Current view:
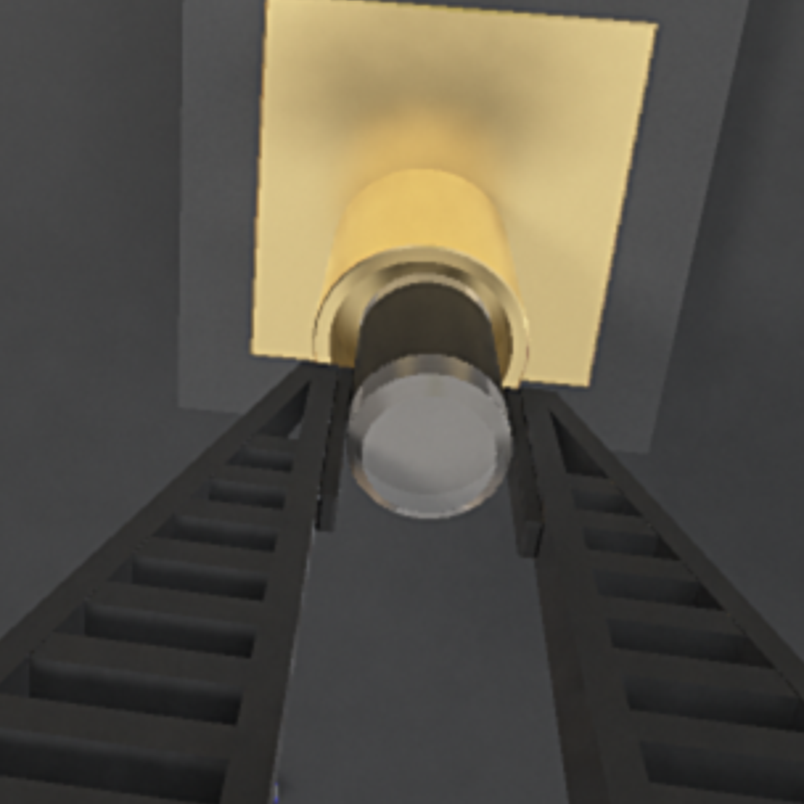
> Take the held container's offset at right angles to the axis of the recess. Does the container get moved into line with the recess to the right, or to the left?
left
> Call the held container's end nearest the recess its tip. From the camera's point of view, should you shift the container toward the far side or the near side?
The far side
